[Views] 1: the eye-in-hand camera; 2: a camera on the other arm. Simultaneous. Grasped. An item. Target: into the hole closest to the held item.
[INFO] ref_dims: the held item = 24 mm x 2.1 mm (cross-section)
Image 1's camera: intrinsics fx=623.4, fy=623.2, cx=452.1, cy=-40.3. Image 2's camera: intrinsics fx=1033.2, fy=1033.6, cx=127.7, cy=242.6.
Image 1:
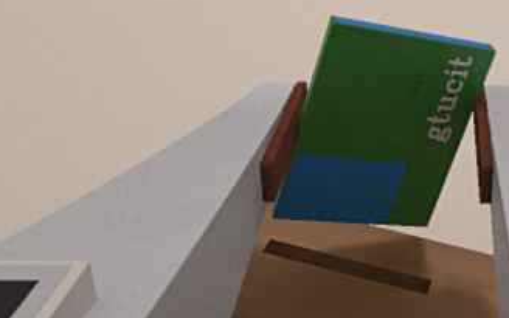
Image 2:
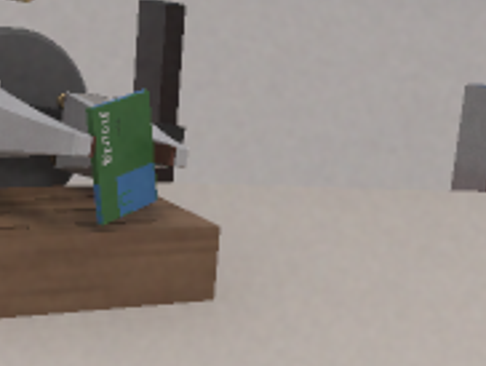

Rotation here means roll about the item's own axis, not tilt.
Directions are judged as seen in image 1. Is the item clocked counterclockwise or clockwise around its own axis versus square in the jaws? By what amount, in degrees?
17° counterclockwise
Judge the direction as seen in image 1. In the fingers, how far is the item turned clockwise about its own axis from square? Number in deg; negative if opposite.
-17
